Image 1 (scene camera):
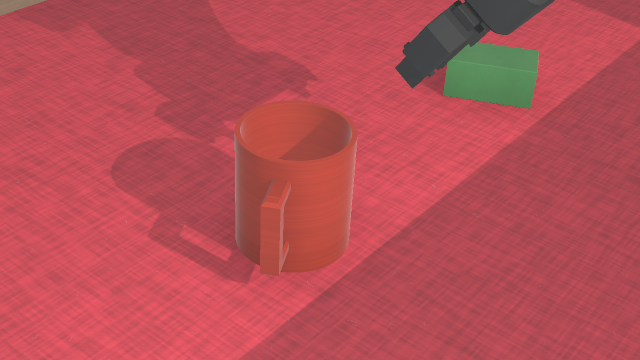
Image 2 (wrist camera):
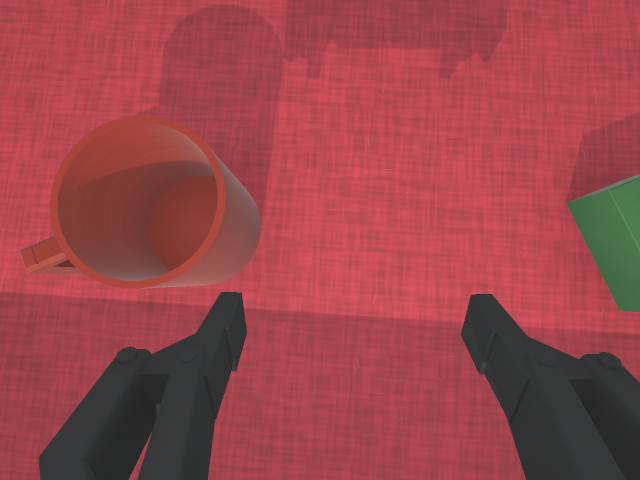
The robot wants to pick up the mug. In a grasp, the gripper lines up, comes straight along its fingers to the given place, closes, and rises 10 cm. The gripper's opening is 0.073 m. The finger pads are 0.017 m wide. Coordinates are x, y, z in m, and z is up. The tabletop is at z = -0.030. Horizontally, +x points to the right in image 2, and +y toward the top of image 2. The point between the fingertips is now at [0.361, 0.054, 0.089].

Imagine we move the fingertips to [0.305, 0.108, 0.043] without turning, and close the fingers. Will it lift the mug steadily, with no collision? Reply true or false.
true

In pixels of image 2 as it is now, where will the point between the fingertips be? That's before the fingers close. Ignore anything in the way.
[228, 190]

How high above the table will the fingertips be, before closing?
0.073 m
